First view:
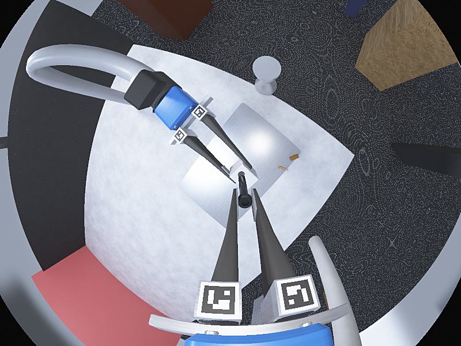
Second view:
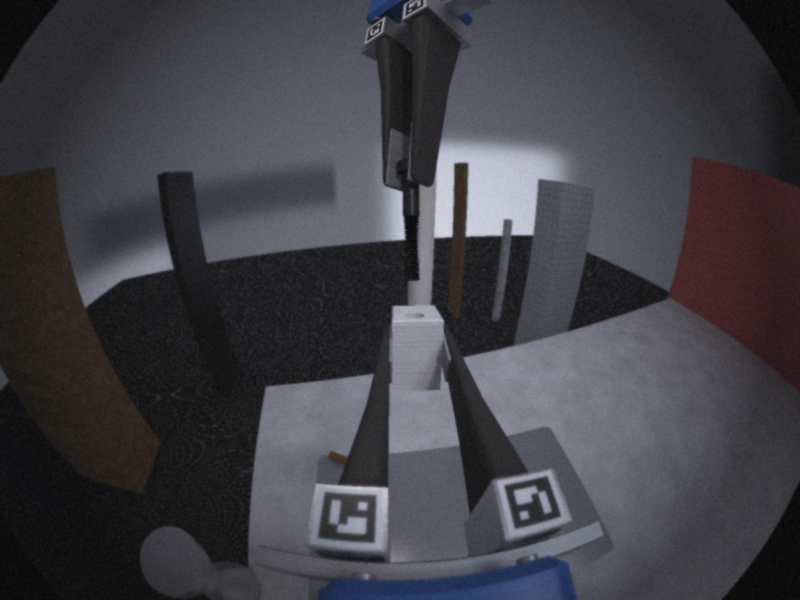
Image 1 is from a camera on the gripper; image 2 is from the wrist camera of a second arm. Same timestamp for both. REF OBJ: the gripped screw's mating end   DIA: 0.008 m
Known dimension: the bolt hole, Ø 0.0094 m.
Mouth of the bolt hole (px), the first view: [241, 174]
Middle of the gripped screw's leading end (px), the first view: [241, 177]
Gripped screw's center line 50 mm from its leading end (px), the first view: [244, 199]
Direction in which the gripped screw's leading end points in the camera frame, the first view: [0.04, -0.34, 0.94]
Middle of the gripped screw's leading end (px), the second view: [411, 279]
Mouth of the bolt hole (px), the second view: [414, 315]
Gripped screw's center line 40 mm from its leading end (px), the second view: [410, 192]
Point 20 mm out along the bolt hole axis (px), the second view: [414, 273]
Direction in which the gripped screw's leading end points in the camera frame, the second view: [0.01, 0.98, 0.20]
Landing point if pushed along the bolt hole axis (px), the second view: [411, 316]
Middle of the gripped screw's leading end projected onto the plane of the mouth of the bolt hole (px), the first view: [241, 172]

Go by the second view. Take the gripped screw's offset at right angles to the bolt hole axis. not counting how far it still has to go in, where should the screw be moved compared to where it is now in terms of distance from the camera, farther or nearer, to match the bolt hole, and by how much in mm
farther, 2.6 mm

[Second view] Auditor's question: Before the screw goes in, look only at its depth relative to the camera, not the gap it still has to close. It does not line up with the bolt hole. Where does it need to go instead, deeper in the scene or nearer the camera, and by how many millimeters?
Deeper in the scene, 2.6 mm

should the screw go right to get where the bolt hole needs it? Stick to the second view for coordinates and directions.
yes

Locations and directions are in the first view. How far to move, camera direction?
3.0 mm away from the camera.
